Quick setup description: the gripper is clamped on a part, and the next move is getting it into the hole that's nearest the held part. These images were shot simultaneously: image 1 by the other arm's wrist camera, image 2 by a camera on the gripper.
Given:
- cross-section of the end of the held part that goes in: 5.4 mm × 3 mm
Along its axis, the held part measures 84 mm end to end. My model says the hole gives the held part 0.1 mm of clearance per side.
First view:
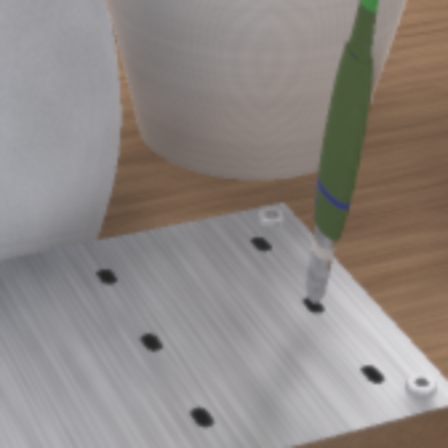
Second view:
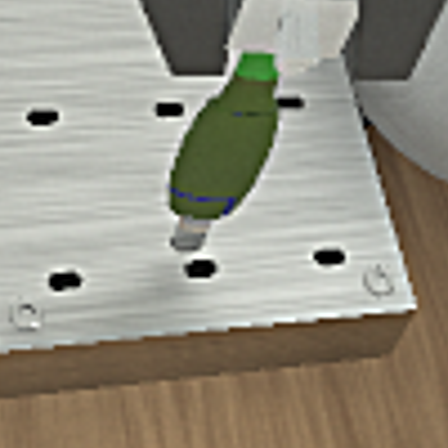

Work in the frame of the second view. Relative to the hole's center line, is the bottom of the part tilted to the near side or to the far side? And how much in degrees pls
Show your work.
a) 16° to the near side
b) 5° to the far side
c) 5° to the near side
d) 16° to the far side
If it were straight, the part would be seen about 31° from end-on
It's seen about 26° from end-on
Its rear end leans 31 - 26 = 5° to the near side, so its bottom points to the far side
So: b
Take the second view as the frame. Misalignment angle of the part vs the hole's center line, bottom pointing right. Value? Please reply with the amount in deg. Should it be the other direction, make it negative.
-3
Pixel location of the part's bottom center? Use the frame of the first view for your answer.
x=313, y=298
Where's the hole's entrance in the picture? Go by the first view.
x=313, y=305
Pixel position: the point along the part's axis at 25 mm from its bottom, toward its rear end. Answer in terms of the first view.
x=336, y=177
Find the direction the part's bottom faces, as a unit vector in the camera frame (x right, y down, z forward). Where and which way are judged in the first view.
[-0.12, 0.86, 0.50]
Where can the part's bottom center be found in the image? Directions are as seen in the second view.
x=184, y=248
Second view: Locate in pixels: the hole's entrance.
x=200, y=268
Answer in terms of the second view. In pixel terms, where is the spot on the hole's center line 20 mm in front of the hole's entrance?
x=221, y=205
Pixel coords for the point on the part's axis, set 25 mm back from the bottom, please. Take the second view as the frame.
x=212, y=180
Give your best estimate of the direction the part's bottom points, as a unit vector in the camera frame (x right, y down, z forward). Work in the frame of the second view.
[-0.22, 0.57, 0.79]
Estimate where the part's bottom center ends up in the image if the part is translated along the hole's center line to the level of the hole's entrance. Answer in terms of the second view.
x=180, y=260
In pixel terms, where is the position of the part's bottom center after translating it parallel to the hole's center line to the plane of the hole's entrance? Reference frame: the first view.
x=312, y=316
